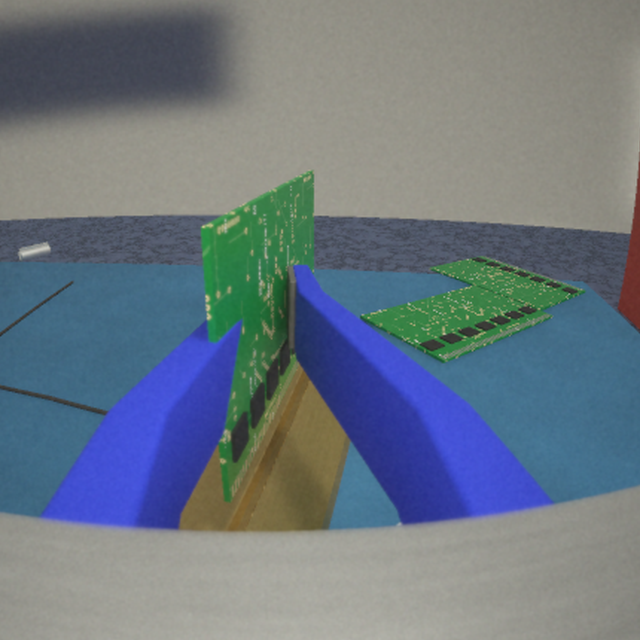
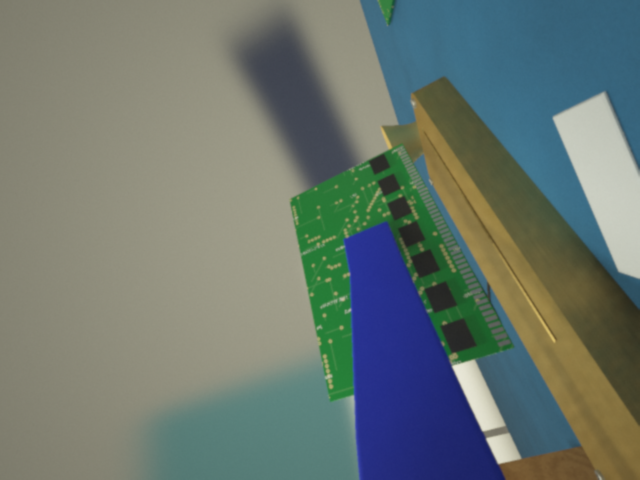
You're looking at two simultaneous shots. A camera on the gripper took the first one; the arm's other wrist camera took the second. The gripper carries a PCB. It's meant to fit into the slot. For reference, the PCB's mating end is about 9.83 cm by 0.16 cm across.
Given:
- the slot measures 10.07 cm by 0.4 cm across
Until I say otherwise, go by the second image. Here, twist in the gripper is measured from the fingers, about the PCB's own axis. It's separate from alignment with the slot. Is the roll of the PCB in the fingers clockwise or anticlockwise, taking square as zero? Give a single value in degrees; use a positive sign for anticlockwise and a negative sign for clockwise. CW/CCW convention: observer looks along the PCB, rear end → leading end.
-17
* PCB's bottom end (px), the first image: (280, 397)
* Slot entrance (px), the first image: (283, 425)
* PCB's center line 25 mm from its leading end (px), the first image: (279, 324)
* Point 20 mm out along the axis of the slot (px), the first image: (282, 372)
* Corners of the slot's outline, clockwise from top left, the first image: (308, 356), (318, 357), (240, 538), (224, 534)
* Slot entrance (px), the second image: (473, 211)
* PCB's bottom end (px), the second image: (446, 223)
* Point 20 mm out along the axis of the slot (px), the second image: (424, 231)
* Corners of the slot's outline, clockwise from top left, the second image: (422, 128), (555, 337), (553, 339), (423, 134)
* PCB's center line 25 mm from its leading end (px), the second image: (387, 247)
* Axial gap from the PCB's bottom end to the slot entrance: 11 mm
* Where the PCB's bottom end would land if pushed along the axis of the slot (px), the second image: (473, 211)
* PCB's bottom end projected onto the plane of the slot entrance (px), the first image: (281, 425)
